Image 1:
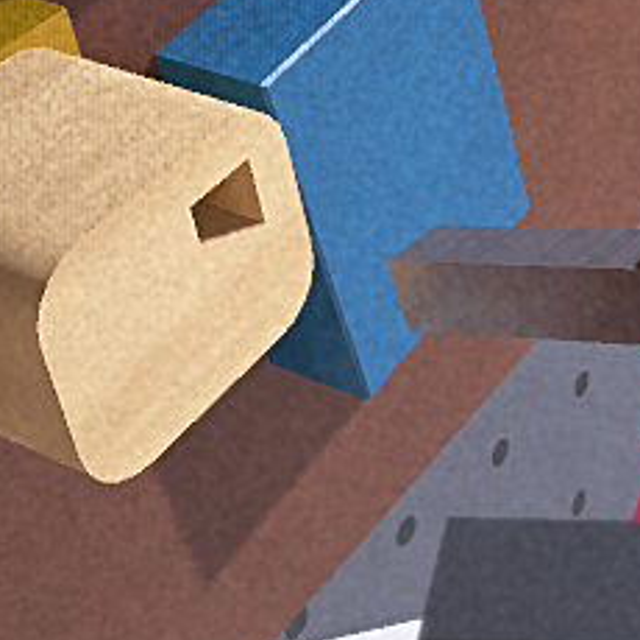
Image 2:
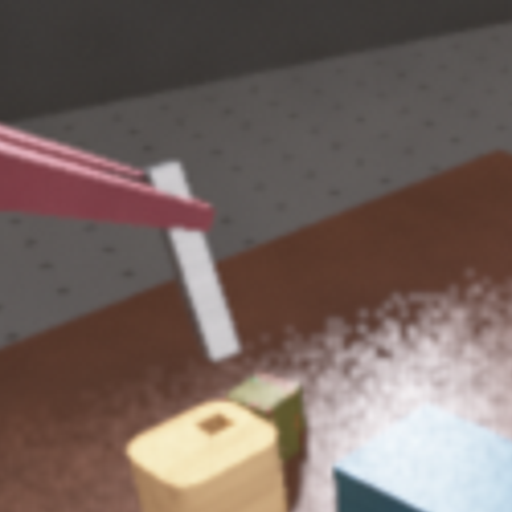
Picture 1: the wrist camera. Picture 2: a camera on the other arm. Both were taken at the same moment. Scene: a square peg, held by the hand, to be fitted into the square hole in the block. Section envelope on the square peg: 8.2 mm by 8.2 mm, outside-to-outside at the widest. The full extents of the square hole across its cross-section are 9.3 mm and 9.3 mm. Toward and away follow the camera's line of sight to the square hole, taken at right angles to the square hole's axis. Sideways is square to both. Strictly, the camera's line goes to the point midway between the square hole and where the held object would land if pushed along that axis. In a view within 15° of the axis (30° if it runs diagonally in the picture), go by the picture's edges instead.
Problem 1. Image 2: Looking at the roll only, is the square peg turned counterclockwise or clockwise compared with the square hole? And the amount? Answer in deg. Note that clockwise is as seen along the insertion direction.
Clockwise, 9°
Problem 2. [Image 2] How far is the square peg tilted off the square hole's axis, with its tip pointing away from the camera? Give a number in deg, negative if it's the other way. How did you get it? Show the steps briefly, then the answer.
If it were straight, the square peg would be seen about 60° from end-on
It's seen about 75° from end-on
Its tail end leans 75 - 60 = 15° away from the camera, so its tip points towards the camera
Answer: -15
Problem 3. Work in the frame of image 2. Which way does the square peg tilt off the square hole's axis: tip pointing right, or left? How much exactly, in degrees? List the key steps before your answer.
Tip at (220, 353)
50 mm back along its center line: (162, 177)
If it were straight, that would be at (192, 184)
The difference has a component of 28.1 px left
At about 3.93 px/mm, that's 28.1 / 3.93 = 7.2 mm
Its tail end leans asin(7.2 / 50) = 8° that way, so its tip points right
Answer: Right, 8°
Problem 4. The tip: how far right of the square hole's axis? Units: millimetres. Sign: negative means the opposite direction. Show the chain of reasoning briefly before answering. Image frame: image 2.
Tip at (220, 353), square hole at (215, 424)
Gap along the axis ≈ 23.9 mm
Pushed straight in, it lands at (232, 423)
Its miss has a component of 17.3 px right
Scale that way ≈ 3.48 px/mm
Offset = 17.3 / 3.48 = 5.0 mm
Answer: 5.0
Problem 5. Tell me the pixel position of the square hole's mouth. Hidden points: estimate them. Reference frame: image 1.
(228, 215)
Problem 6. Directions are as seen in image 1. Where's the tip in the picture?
(422, 277)
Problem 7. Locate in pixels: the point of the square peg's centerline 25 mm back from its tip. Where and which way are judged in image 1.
(601, 284)
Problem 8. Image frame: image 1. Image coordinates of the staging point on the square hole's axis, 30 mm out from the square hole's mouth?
(442, 288)
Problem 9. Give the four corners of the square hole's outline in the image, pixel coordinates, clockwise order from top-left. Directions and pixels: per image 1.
(189, 207), (248, 157), (265, 222), (208, 273)
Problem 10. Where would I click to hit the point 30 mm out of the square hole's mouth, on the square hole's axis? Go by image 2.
(199, 334)
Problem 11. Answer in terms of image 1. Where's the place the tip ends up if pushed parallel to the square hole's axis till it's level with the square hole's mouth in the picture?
(257, 220)
